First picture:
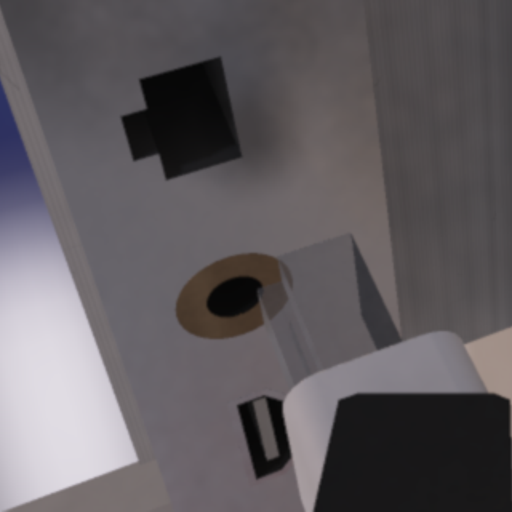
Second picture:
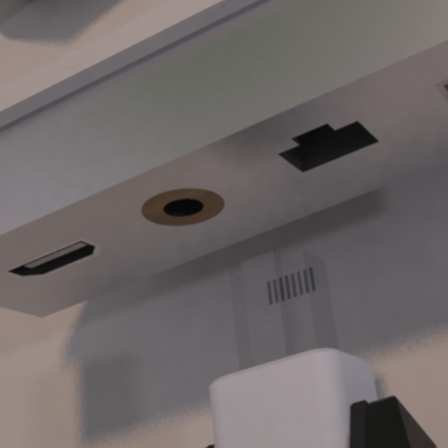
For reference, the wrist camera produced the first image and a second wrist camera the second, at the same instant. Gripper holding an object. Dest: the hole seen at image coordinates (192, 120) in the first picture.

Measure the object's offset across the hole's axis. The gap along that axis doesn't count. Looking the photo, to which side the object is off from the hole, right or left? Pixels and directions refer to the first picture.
Right
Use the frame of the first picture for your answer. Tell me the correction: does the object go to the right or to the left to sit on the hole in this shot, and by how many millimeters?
To the left, 5 millimeters
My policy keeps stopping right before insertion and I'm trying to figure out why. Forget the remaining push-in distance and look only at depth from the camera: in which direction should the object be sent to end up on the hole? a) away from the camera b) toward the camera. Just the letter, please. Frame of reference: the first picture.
b
